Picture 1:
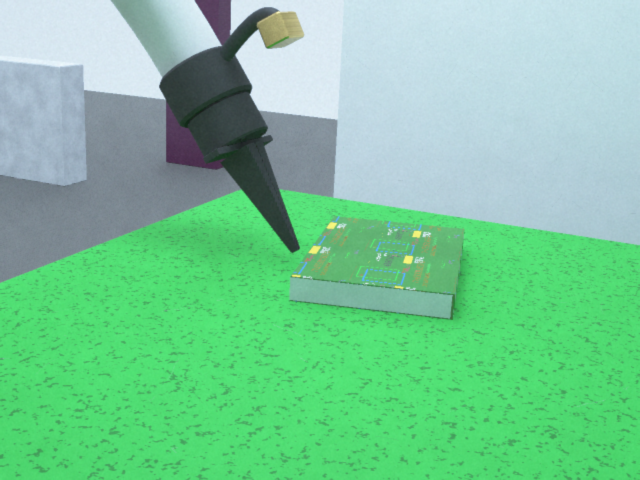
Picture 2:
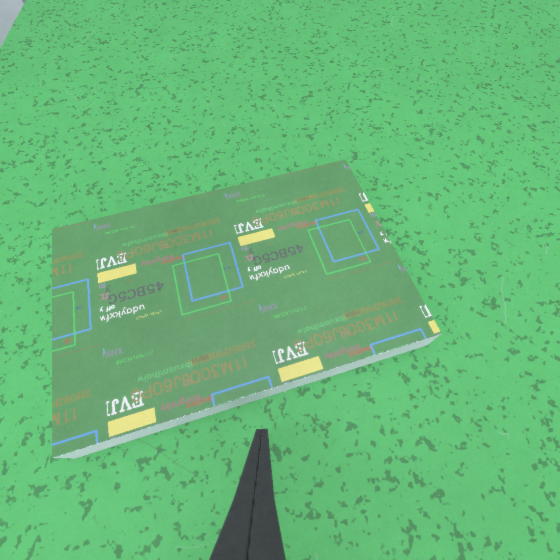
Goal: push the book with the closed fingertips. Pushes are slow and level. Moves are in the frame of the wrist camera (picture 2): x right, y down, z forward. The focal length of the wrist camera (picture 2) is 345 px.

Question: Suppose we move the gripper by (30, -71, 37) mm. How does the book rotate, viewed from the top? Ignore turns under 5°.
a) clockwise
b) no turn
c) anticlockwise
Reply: c

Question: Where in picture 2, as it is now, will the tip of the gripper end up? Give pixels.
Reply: (316, 284)

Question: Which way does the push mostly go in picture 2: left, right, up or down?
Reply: up

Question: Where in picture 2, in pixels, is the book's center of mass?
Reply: (232, 285)

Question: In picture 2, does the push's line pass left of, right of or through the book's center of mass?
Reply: Right of it
